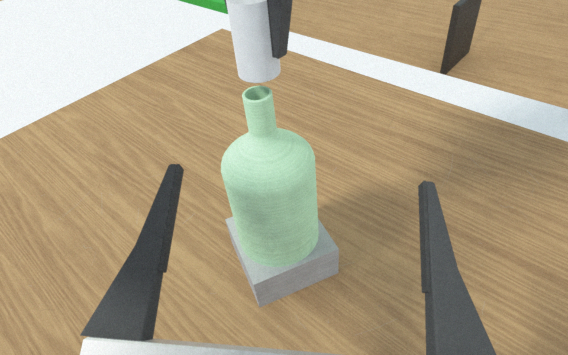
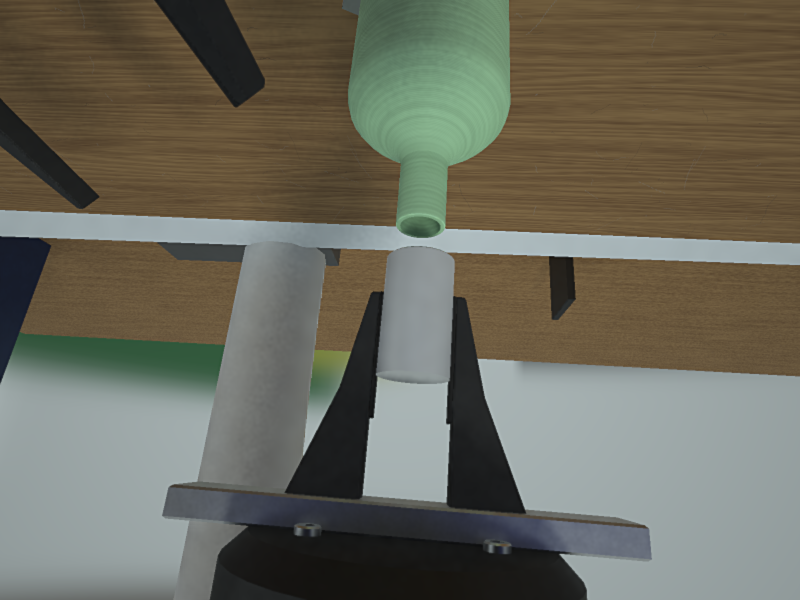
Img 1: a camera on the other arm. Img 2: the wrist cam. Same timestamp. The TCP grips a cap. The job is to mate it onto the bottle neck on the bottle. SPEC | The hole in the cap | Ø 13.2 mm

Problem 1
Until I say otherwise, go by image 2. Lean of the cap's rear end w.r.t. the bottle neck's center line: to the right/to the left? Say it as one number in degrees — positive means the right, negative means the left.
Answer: 0

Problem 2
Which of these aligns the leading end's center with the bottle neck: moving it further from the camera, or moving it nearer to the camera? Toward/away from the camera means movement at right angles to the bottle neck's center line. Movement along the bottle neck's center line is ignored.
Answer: Nearer

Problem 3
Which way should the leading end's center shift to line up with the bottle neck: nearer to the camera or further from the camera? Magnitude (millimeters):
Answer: Nearer, 3.1 mm
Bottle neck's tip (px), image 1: [257, 93]
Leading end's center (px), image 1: [259, 72]
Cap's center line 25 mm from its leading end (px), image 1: [250, 3]
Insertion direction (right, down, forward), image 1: [0.09, 0.72, 0.69]
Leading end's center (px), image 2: [420, 260]
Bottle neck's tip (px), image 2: [420, 226]
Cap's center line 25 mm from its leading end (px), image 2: [413, 366]
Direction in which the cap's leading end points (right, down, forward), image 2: [0.08, -0.94, 0.32]
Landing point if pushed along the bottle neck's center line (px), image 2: [422, 233]
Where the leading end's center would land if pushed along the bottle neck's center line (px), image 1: [261, 89]
